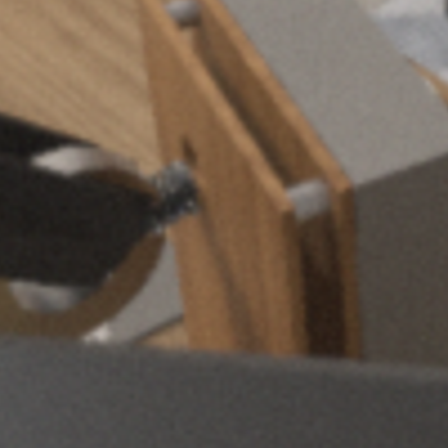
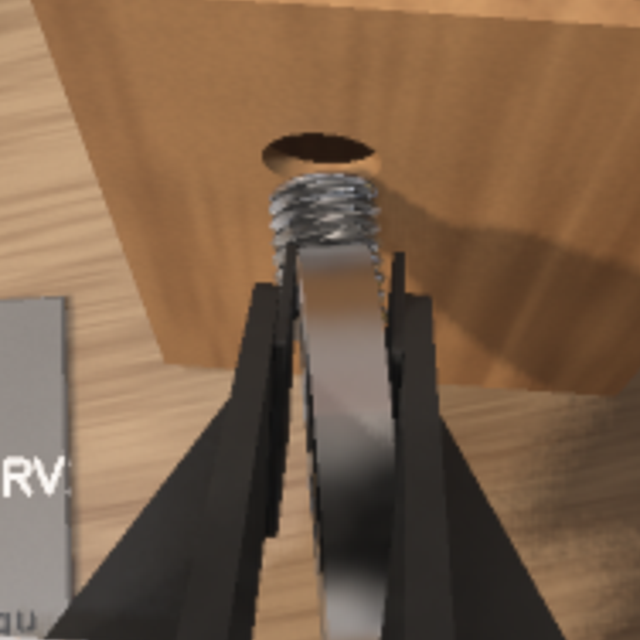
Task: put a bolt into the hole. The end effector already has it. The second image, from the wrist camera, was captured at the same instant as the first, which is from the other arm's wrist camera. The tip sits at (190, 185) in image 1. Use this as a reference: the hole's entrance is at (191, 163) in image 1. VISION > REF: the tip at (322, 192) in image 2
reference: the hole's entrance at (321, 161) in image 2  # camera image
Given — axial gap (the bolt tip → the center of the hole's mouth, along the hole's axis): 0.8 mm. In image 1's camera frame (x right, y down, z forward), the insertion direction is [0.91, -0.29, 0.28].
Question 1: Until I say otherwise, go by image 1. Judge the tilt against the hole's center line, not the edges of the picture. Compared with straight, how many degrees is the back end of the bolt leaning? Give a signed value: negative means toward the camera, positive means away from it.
-5°
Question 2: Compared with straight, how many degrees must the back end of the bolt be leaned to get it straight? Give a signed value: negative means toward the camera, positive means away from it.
+5°
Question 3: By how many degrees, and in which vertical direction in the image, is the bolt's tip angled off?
7° up
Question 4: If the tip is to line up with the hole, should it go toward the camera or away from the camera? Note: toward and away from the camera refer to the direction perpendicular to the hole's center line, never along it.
Toward
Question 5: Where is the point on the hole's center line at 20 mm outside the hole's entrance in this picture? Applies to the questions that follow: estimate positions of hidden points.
(78, 203)
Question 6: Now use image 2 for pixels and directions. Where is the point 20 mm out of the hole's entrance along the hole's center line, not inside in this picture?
(303, 385)
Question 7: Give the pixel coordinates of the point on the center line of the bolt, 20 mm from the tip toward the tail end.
(340, 410)
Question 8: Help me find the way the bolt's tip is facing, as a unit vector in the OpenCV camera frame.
[-0.07, -0.99, 0.15]
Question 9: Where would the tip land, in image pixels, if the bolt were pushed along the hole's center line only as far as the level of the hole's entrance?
(323, 183)
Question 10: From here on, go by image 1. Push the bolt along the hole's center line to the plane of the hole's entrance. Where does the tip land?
(195, 184)
